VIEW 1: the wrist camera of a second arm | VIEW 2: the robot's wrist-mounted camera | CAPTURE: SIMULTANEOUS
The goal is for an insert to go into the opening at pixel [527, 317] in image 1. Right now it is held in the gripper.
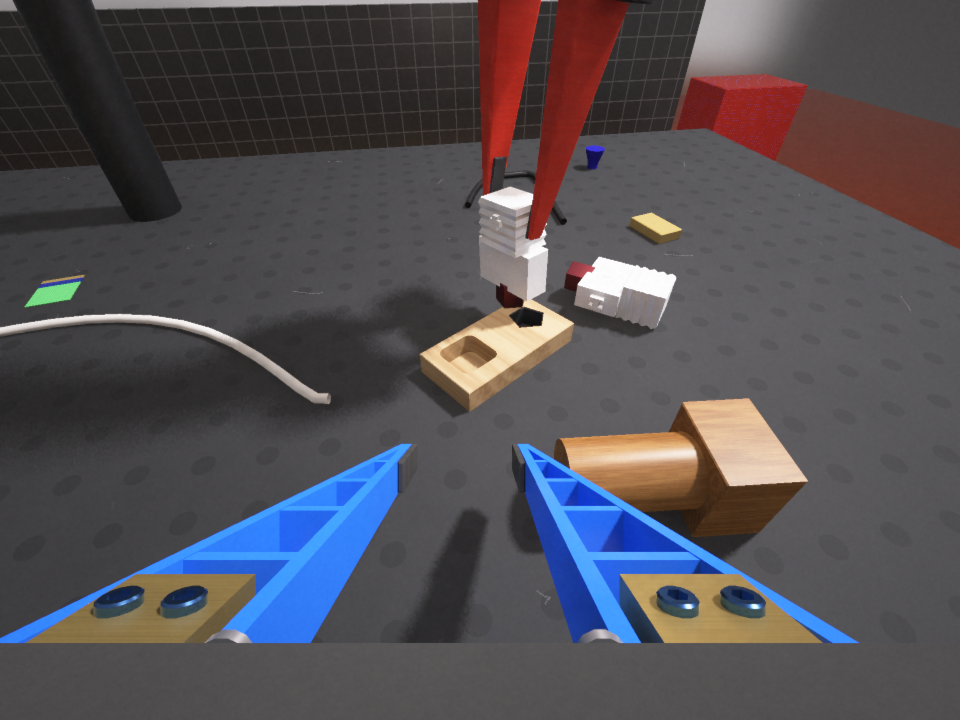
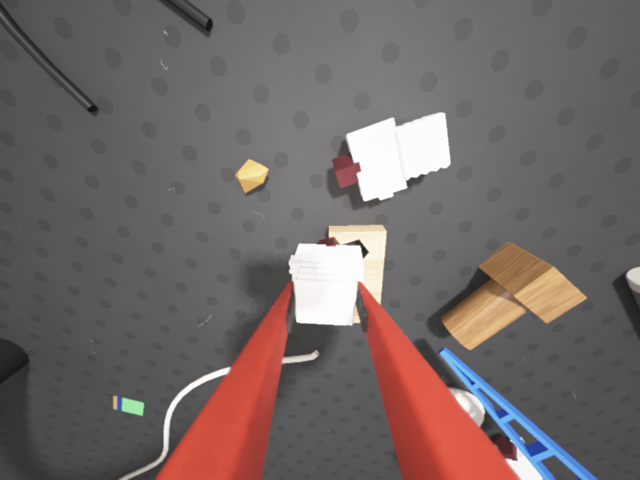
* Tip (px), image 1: x=511, y=301
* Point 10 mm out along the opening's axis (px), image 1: x=528, y=303
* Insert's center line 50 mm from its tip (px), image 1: x=512, y=224
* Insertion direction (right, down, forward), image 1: [0.01, 0.74, 0.68]
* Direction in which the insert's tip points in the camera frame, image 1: [0.04, 0.76, 0.65]
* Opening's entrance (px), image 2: x=354, y=252
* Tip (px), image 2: x=329, y=247
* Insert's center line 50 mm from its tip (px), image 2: x=326, y=287
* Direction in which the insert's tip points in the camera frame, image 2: [0.08, -0.40, 0.91]
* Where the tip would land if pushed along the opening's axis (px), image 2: x=329, y=247
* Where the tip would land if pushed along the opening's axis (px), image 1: x=511, y=301

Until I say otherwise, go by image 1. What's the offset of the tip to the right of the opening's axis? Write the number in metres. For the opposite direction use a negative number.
-0.0104

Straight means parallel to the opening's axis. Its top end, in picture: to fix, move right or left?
right

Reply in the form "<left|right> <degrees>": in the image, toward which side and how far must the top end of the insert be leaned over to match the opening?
right 2

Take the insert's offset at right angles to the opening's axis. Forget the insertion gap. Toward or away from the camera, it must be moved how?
Toward the camera

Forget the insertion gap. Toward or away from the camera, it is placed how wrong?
Too far away from the camera

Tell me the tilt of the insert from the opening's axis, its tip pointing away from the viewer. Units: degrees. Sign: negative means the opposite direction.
-2
